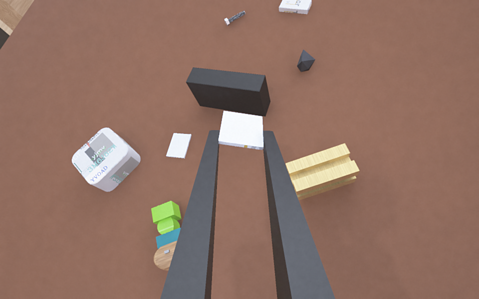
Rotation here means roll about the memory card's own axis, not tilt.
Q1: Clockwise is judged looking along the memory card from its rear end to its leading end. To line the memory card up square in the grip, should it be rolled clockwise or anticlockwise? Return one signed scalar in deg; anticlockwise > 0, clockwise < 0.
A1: 7
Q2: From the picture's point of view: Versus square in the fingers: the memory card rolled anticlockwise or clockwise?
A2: Clockwise
